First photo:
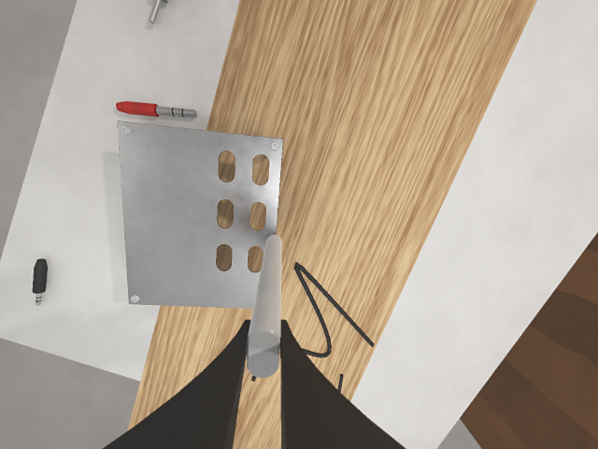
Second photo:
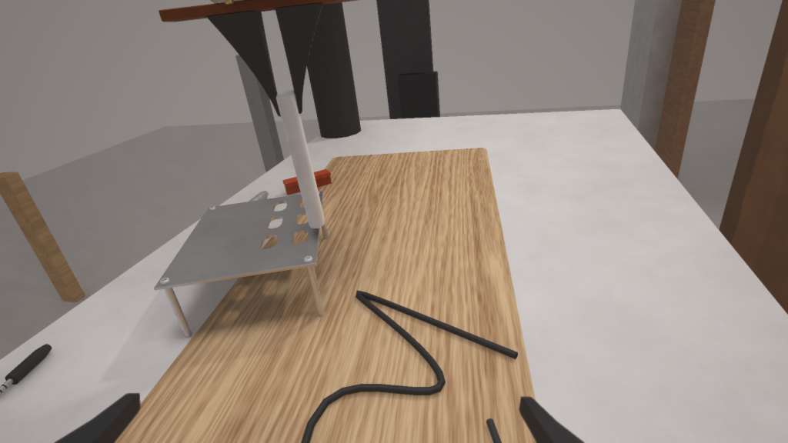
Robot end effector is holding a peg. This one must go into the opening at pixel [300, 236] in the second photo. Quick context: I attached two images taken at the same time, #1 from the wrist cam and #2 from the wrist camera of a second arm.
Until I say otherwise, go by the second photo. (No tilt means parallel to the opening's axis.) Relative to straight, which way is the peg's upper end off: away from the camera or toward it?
Its upper end is off toward the camera.
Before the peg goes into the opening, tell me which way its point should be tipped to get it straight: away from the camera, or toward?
Toward
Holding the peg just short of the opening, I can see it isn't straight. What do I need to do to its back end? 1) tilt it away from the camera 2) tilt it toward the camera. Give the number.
1
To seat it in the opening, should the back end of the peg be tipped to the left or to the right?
right
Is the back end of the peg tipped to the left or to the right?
left
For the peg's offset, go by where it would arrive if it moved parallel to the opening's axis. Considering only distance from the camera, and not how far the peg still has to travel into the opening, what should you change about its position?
Move it closer to the camera
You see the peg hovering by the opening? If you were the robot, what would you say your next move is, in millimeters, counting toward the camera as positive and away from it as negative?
+9.2 mm
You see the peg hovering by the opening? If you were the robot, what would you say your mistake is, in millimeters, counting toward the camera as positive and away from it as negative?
-9.2 mm
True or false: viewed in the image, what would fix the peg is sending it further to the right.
False
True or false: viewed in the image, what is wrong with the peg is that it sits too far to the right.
True
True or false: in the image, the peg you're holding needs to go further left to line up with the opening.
True
